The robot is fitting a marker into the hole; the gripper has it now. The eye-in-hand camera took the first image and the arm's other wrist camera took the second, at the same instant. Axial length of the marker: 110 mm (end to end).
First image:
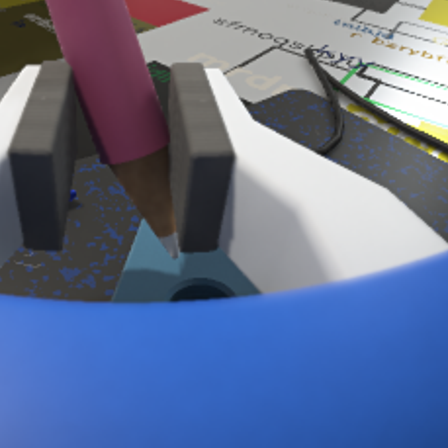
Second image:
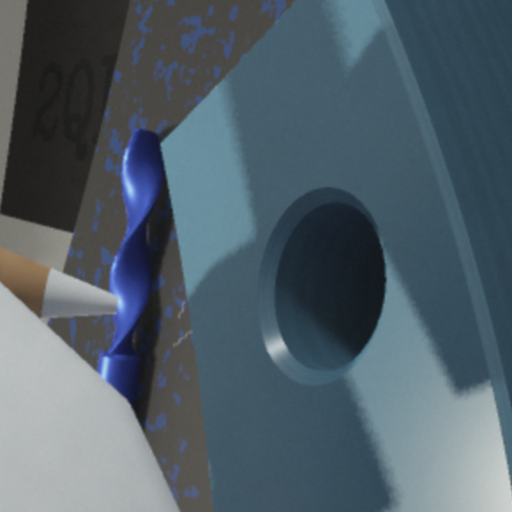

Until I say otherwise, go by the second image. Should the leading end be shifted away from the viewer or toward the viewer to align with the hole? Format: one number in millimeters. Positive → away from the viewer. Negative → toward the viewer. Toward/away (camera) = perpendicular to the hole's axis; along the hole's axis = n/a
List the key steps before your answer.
The second image: leading end at (117, 305), hole at (317, 286)
The first image: leading end at (175, 257), hole at (201, 306)
Let g be the gap along the axis, d the offset away from the second image's camera, and s the offset downward in the second image
s ≈ 3.1 mm
In the second image it looks 18.5 mm out along the axis: 0.74 g + 0.68 d - 0.02 s = 18.5
In the first image it looks -8.1 mm across the axis (right is positive): -0.92 d - 0.39 s = -8.1
Solving: g = 18.2 mm, d = 7.5 mm
Final answer: -7.5
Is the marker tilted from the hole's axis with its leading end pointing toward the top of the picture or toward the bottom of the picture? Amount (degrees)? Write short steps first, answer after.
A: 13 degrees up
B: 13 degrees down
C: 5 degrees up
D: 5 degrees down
Leading end at (117, 305)
10 mm back along its center line: (14, 287)
If it were straight, that would be at (21, 297)
The difference has a component of 8.4 px toward the top of the picture
At about 10.85 px/mm, that's 8.4 / 10.85 = 0.8 mm
Its back end leans asin(0.8 / 10) = 5° that way, so its leading end points toward the bottom of the picture
Final answer: D
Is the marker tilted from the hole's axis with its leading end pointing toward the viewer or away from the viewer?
Toward
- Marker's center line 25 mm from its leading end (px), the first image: (139, 159)
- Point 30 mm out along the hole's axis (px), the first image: (218, 229)
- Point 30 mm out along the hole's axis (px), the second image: (44, 262)
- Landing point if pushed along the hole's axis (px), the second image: (267, 314)
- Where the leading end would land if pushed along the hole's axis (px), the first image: (169, 300)
